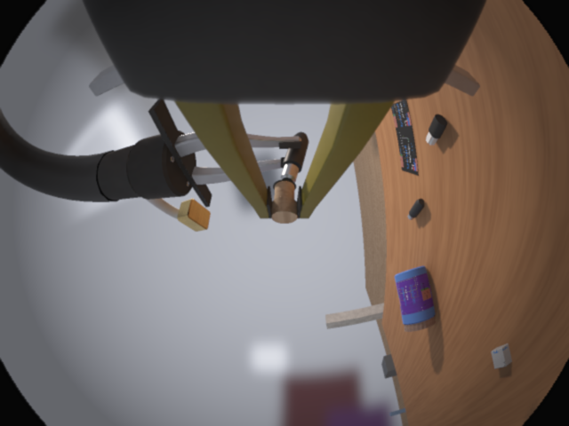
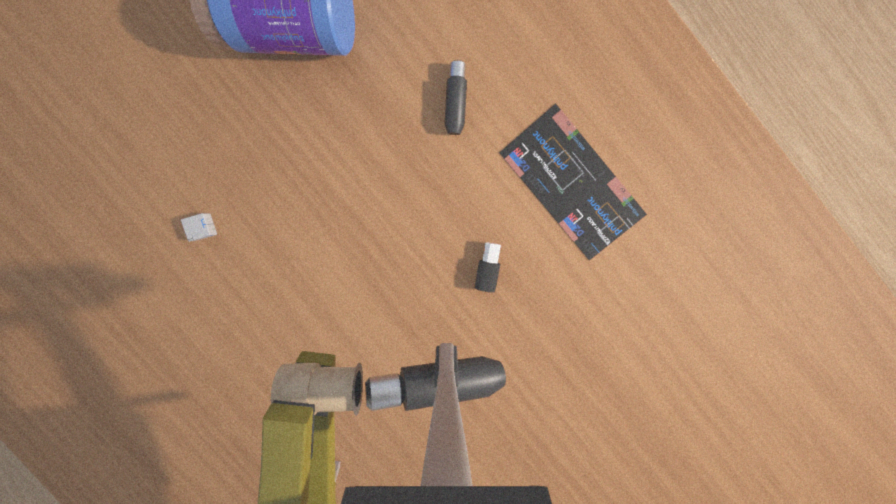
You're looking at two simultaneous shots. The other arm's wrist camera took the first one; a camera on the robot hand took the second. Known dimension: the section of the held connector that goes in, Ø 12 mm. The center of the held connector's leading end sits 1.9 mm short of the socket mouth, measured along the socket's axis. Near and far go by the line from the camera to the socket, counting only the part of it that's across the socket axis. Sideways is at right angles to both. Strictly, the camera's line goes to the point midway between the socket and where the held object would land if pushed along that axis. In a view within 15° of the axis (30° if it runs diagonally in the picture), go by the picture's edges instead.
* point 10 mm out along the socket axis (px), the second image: (386, 387)
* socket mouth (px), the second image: (358, 388)
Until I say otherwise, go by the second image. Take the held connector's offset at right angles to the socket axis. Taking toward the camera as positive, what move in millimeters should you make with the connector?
4.8 mm
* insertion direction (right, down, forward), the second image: [-1.00, 0.01, -0.03]
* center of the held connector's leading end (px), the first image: (287, 180)
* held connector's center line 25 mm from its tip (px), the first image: (295, 157)
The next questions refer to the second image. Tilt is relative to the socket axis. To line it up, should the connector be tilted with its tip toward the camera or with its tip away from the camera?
Tilt it 12° with its tip away from the camera.
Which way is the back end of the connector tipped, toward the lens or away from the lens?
Away from the lens
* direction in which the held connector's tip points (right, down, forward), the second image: [-0.96, 0.05, -0.27]
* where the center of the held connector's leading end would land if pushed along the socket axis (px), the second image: (360, 394)
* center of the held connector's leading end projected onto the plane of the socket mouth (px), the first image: (287, 182)
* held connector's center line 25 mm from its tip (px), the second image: (431, 384)
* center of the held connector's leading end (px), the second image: (365, 394)
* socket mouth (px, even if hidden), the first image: (284, 186)
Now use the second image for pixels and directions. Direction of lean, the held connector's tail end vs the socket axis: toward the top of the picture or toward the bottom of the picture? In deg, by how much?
7° up
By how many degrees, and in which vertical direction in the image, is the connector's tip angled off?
7° down
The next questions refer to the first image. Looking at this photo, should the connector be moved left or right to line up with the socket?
It should be moved left.
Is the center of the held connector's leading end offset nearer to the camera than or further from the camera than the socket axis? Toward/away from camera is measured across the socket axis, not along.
nearer
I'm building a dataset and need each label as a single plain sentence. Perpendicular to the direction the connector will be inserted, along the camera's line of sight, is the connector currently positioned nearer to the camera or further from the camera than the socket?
It is positioned nearer to the camera.
